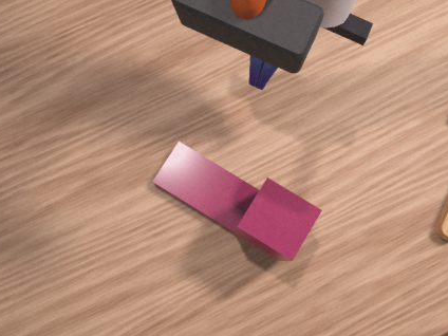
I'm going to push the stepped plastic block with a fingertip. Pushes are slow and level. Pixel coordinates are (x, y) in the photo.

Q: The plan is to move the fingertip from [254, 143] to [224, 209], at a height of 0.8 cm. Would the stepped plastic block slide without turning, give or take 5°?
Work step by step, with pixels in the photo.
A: In the photo, it goes mostly down.
The center of mass is at [258, 214].
The push's line passes left of the center of mass.
Pushing down, left of the center of mass, turns it counterclockwise.
Answer: No
